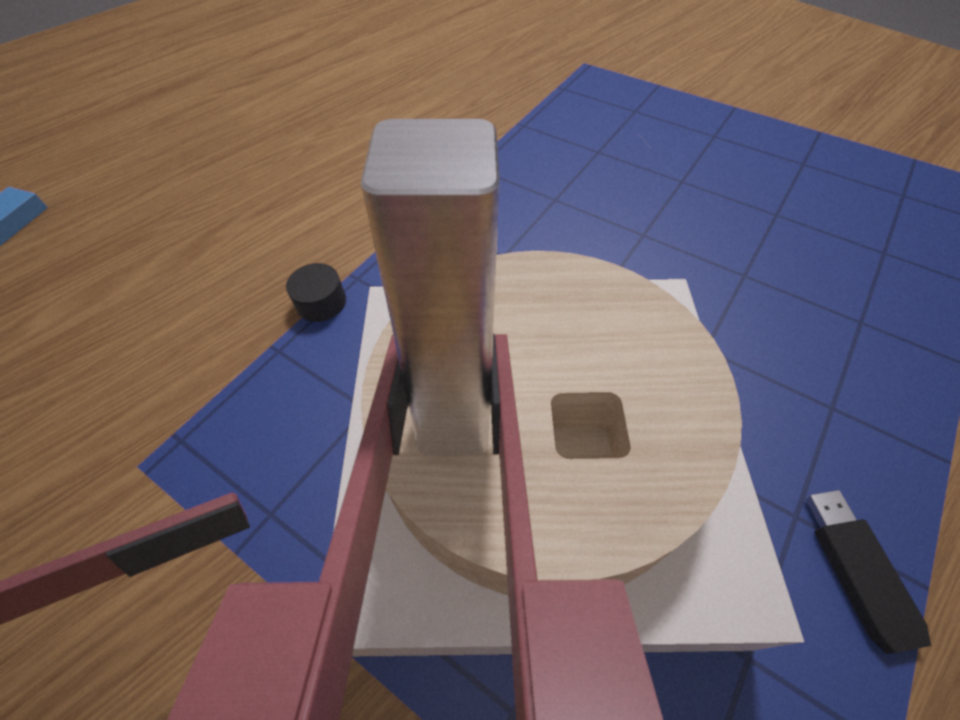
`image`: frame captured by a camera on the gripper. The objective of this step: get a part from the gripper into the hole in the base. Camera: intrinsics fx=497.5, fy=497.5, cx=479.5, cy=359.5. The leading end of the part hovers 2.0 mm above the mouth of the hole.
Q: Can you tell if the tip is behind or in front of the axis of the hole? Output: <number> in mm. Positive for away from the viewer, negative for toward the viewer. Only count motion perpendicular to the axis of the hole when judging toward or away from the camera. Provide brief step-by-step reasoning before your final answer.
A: Tip at [453, 423], hole at [589, 424]
Gap along the axis ≈ 2.0 mm
Pushed straight in, it lands at [453, 426]
Its miss has a component of 17.4 px toward the viewer
Scale that way ≈ 3.01 px/mm
Offset = 17.4 / 3.01 = 5.8 mm
So: -5.8
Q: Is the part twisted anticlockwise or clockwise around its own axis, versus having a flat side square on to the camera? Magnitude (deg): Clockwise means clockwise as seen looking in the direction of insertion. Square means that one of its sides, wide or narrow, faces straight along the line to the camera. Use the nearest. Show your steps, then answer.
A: Across its tip, its midline runs from [420, 423] to [486, 423]
Square to the camera, that would run from [420, 426] to [486, 420]
So it's rolled about 5° clockwise
So: 5° clockwise
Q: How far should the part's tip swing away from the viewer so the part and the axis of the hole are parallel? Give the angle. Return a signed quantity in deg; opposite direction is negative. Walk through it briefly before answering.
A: If it were straight, the part would be seen about 27° from end-on
It's seen about 29° from end-on
Its tail end leans 29 - 27 = 2° away from the viewer, so its tip points toward the viewer
So: 2
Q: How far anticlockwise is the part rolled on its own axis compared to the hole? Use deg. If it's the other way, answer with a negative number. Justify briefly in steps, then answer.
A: Across its tip, its midline runs from [420, 423] to [486, 423]
Matched to the hole, that would run from [420, 423] to [486, 423]
So it's rolled about 0°
So: 0
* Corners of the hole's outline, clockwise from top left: [549, 393], [620, 391], [633, 458], [556, 459]
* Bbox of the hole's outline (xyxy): [549, 391, 633, 459]
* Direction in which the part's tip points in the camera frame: [-0.01, 0.59, 0.81]
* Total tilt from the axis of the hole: 3°
